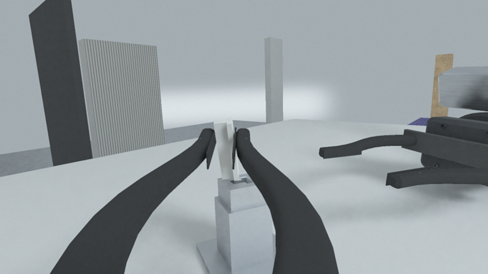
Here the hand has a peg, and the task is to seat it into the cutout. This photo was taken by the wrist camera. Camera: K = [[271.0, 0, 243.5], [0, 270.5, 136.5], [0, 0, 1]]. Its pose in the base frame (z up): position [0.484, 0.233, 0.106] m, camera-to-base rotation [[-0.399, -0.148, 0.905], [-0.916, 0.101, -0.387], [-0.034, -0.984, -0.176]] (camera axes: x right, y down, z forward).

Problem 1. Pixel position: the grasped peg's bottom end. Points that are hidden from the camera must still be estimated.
x=230, y=177
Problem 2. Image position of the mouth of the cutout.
x=241, y=180
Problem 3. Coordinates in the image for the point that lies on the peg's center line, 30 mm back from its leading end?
x=224, y=130
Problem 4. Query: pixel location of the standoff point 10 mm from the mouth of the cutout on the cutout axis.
x=240, y=164
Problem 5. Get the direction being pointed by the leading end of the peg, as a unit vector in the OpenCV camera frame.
[0.10, 0.92, 0.38]
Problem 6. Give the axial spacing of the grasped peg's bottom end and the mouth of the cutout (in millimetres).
2 mm
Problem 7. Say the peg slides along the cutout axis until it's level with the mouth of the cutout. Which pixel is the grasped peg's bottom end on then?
x=230, y=179
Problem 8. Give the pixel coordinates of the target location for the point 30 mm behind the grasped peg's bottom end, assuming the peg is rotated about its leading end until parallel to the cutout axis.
x=228, y=127
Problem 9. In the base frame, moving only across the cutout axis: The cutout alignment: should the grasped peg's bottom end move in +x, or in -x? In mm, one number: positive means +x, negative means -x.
-5
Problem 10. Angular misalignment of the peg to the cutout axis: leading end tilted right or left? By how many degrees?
Right, 5°
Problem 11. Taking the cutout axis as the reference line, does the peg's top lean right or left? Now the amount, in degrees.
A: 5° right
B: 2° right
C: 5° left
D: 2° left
C
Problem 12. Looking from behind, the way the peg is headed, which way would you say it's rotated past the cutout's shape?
Clockwise.
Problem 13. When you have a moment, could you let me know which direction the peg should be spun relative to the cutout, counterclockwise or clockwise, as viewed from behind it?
Counterclockwise
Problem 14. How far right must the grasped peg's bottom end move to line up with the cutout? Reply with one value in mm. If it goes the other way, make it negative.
+6
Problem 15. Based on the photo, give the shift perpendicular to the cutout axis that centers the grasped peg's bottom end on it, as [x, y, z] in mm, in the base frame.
[-4.6, -4.7, 0.0]
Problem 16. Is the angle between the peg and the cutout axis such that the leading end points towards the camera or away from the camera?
Away
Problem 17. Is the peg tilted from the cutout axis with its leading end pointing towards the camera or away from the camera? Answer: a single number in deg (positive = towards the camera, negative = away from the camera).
-12
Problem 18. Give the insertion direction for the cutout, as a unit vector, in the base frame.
[0.00, 0.00, -1.00]
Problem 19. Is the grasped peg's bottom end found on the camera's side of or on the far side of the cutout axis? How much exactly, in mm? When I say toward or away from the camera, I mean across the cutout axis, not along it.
Far side, 3 mm
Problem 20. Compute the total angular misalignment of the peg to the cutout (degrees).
13°
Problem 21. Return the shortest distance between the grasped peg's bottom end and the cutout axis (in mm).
7 mm
